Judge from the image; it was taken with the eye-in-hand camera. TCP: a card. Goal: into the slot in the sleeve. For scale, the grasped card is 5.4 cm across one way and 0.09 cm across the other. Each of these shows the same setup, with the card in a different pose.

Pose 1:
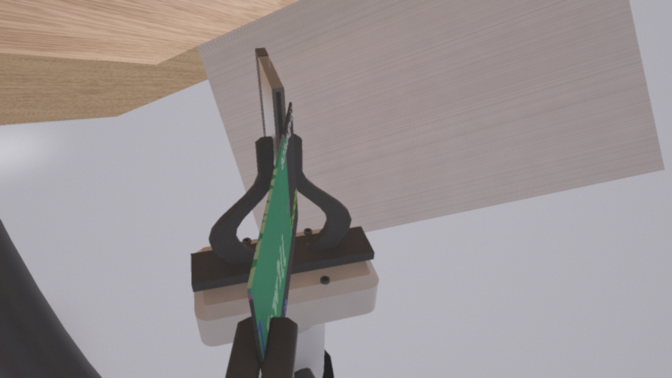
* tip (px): (294, 164)
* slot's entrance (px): (282, 155)
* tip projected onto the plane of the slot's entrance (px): (290, 155)
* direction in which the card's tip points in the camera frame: [0.01, -0.60, 0.80]

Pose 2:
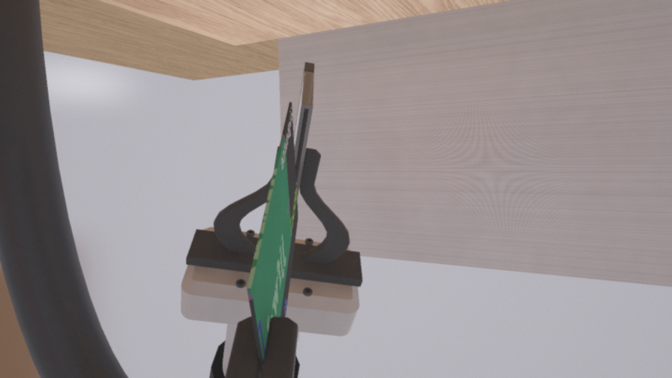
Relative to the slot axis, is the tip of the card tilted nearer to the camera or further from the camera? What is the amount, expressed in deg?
nearer, 1°
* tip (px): (294, 164)
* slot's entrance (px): (297, 166)
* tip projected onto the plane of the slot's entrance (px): (295, 149)
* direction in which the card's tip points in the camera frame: [0.01, -0.60, 0.80]

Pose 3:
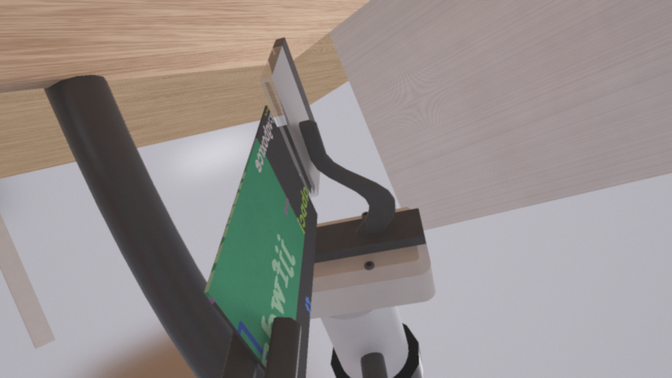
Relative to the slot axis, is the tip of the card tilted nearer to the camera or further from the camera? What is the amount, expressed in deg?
0°
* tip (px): (293, 164)
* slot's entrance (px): (291, 143)
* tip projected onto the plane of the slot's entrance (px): (295, 151)
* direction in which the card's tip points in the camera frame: [0.01, -0.60, 0.80]

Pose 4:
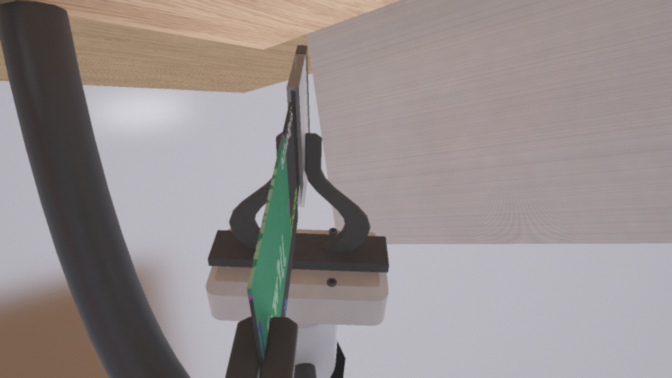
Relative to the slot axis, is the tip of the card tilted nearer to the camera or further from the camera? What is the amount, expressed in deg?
0°
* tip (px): (294, 164)
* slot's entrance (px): (296, 152)
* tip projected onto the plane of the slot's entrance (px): (296, 152)
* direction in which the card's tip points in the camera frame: [0.01, -0.60, 0.80]

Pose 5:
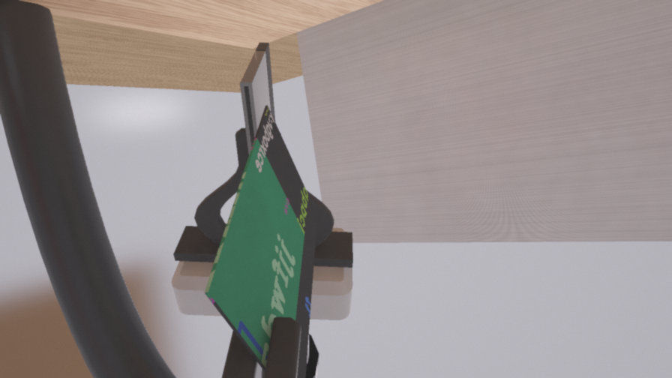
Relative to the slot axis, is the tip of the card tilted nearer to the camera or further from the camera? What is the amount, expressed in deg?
0°
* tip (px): (293, 164)
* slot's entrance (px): (253, 148)
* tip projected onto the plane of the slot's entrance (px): (296, 148)
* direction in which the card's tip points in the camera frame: [0.01, -0.60, 0.80]

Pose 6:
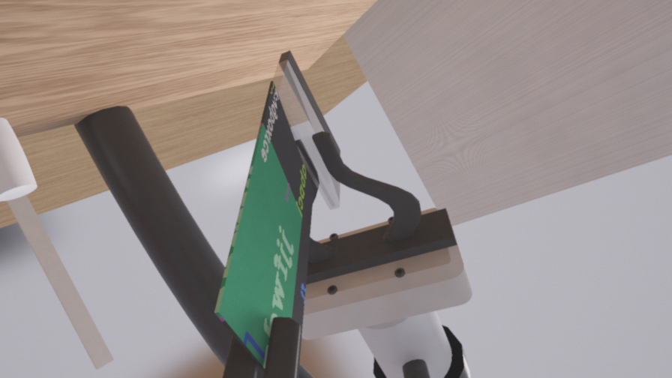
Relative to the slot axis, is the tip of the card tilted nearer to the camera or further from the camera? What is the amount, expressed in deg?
nearer, 8°
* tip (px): (294, 142)
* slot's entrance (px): (306, 157)
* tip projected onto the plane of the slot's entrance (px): (295, 135)
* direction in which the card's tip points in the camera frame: [0.02, -0.71, 0.71]

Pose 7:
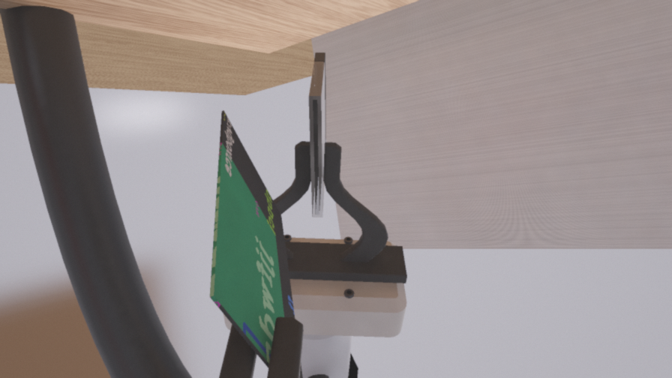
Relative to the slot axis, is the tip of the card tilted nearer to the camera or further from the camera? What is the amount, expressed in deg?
further, 3°
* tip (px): (254, 168)
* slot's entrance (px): (316, 162)
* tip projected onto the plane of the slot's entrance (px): (256, 161)
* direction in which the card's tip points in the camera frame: [-0.18, -0.58, 0.80]
